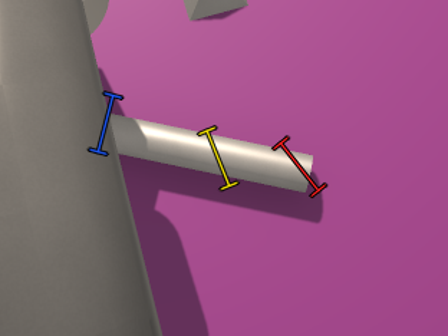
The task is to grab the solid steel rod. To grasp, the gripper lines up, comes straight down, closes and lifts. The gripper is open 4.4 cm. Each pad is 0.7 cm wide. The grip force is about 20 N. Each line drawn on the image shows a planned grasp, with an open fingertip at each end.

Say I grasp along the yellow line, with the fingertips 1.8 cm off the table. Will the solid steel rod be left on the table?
Yes
